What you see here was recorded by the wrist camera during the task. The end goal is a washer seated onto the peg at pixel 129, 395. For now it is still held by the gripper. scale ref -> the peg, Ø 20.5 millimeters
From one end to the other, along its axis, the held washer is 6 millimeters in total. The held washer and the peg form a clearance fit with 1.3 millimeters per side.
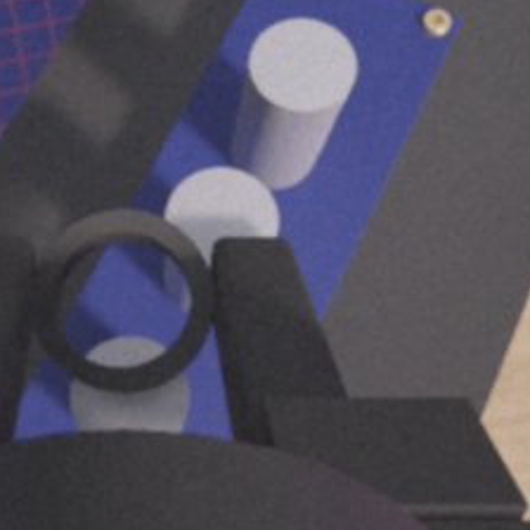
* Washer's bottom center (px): (124, 304)
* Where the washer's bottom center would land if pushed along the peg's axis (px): (125, 306)
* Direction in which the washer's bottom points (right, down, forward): [0.11, 0.24, 0.97]
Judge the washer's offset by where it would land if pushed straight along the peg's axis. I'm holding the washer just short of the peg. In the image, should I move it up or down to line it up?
down
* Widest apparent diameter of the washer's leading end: 176 px
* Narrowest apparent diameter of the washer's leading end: 170 px
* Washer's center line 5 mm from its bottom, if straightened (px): (123, 297)
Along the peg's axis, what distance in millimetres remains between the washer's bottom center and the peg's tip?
Can't tell exactly when looking along the axis: about 0 to 8 mm. A look from the side would help.
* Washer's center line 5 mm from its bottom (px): (121, 298)
